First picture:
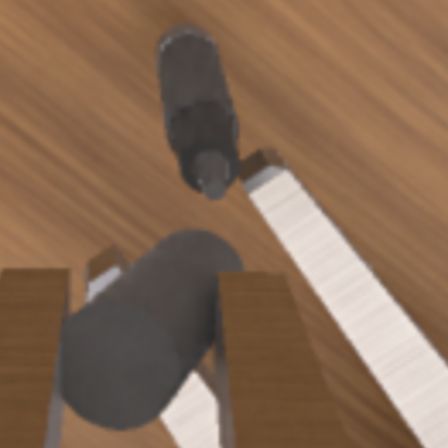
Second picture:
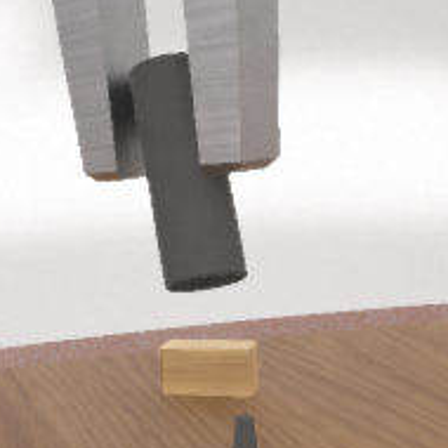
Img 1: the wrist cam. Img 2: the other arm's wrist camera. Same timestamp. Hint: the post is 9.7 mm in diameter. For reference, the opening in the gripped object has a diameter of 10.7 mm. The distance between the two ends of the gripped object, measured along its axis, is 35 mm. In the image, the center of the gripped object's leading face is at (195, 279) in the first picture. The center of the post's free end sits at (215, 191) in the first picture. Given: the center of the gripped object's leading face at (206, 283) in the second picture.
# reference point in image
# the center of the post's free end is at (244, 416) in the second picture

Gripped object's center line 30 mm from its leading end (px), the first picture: (129, 350)
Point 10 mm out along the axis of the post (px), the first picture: (221, 219)
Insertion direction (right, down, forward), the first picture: [-0.03, -0.34, 0.94]
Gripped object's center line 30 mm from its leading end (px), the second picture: (174, 100)
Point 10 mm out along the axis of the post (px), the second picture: (242, 354)
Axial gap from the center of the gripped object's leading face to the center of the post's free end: 21.3 mm
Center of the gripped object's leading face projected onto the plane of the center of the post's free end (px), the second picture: (212, 418)
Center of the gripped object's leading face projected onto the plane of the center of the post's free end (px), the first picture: (185, 211)
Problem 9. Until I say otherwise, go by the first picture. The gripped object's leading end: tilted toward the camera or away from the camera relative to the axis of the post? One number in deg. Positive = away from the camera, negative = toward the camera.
14.5
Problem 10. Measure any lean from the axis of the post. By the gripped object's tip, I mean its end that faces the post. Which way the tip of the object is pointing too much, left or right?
It points too much to the right.
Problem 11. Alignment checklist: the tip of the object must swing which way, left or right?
left
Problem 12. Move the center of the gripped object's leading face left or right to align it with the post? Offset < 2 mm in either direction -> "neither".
Right
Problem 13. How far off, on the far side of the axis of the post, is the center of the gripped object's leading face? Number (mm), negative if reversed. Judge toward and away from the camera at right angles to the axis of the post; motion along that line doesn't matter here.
2.2
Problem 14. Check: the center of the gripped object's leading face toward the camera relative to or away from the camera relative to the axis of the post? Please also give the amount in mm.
Away, 2.2 mm
